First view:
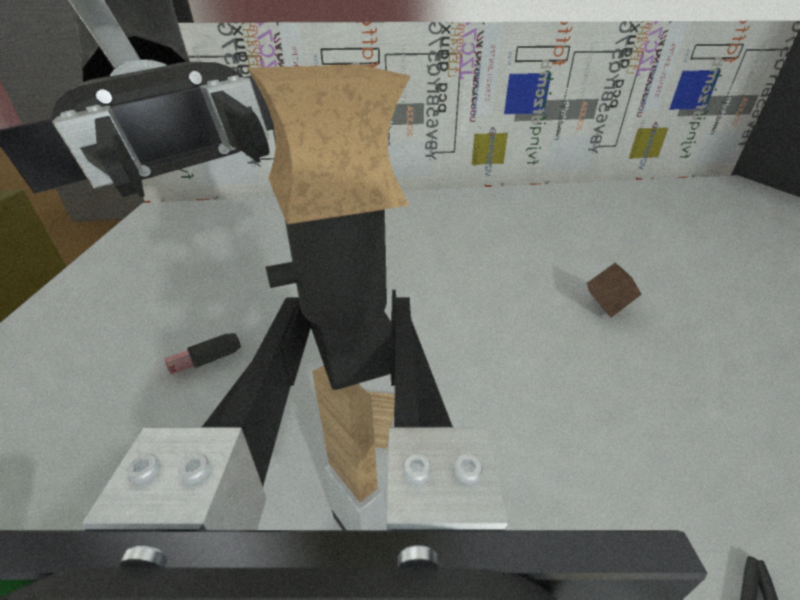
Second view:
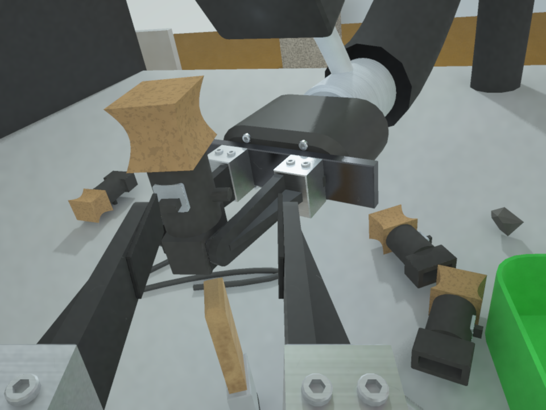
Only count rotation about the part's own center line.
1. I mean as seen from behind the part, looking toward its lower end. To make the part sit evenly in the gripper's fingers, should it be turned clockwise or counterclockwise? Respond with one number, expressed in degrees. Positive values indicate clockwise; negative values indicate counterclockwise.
22
